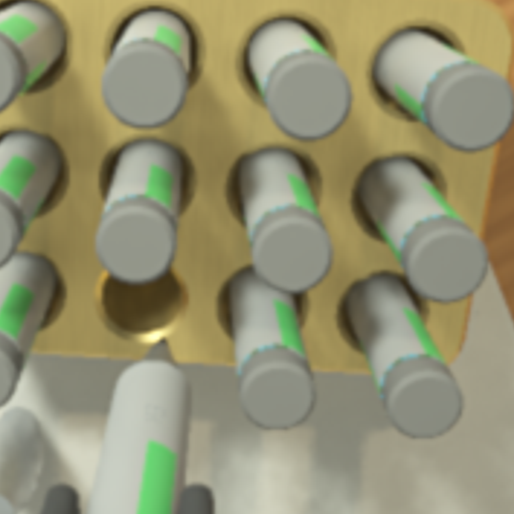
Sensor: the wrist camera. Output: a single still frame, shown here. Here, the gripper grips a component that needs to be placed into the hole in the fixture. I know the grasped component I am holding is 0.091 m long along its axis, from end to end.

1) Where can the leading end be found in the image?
[162, 339]
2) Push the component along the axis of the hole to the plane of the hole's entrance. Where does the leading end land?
[165, 302]
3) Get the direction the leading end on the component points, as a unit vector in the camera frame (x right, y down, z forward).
[0.02, -0.35, 0.93]
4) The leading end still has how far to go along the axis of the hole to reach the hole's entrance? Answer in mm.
21.9 mm
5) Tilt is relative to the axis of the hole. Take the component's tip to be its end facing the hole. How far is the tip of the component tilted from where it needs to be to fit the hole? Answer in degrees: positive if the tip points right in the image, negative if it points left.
+2°
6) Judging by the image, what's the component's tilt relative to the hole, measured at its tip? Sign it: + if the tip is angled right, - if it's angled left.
2°
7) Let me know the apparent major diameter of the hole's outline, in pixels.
82 px
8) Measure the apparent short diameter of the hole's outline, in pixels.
76 px
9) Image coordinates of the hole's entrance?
[141, 299]
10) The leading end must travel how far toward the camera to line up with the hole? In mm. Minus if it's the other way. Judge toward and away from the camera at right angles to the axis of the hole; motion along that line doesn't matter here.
0.3
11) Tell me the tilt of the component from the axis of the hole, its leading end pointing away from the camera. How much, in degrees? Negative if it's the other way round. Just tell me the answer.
-1
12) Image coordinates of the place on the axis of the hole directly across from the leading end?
[136, 335]
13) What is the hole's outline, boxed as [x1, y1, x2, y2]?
[100, 260, 182, 336]
